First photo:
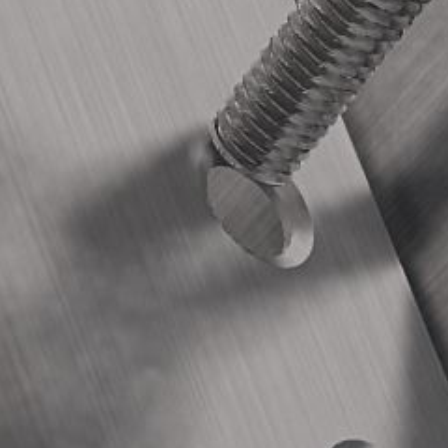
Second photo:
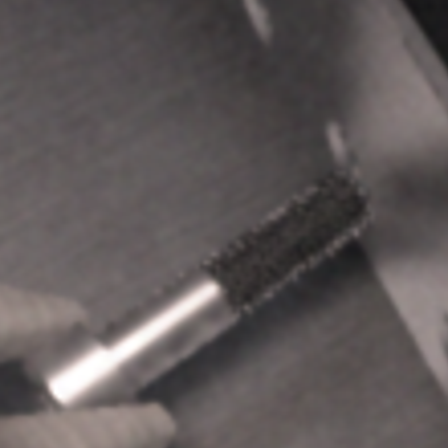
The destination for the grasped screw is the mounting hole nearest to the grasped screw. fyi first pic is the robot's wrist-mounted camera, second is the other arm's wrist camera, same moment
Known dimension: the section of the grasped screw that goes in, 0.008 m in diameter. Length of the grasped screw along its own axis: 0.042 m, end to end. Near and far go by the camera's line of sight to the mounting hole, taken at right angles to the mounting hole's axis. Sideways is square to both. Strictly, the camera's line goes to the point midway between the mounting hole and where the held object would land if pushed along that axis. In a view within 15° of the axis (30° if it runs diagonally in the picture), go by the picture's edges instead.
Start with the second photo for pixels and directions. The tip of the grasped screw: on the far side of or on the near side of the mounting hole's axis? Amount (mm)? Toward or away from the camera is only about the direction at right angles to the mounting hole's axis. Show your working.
The second photo: tip at (356, 195), mounting hole at (349, 167)
The first photo: tip at (248, 153), mounting hole at (257, 202)
Let g be the gap along the axis, d the offset away from the second photo's camera, and s the offset downward in the second photo
s ≈ 3.3 mm
In the second photo it looks 0.5 mm out along the axis: 0.98 g + 0.19 d = 0.5
In the first photo it looks -3.4 mm across the axis (down is positive): 0.88 d - 0.48 s = -3.4
Solving: g = 0.9 mm, d = -2.1 mm
So: 2.1 mm to the near side

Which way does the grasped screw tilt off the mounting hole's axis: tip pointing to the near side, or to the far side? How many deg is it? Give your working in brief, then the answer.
If it were straight, the grasped screw would be seen about 79° from end-on
It's seen about 73° from end-on
Its tail end leans 79 - 73 = 6° to the near side, so its tip points to the far side
So: 6° to the far side

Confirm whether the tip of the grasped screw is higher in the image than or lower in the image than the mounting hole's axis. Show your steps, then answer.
Tip at (356, 195), mounting hole at (349, 167)
Gap along the axis ≈ 1.0 mm
Pushed straight in, it lands at (363, 192)
Its miss has a component of 28.4 px toward the bottom of the picture
Scale that way ≈ 8.61 px/mm
Offset = 28.4 / 8.61 = 3.3 mm
So: Lower

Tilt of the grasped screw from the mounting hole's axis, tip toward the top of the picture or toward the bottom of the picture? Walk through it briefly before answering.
Tip at (356, 195)
30 mm back along its center line: (141, 344)
If it were straight, that would be at (113, 298)
The difference has a component of 52.5 px toward the bottom of the picture
At about 9.04 px/mm, that's 52.5 / 9.04 = 5.8 mm
Its tail end leans asin(5.8 / 30) = 11° that way, so its tip points toward the top of the picture
So: Up
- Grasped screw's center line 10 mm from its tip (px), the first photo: (317, 62)
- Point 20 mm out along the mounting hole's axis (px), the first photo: (426, 64)
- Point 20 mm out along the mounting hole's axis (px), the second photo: (190, 234)
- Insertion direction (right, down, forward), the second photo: [0.90, -0.39, 0.21]
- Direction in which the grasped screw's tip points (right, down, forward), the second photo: [0.77, -0.55, 0.31]
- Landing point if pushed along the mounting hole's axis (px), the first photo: (241, 159)

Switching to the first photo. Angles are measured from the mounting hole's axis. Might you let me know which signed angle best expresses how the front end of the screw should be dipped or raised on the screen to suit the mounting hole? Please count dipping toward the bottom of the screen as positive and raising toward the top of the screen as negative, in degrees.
-11°
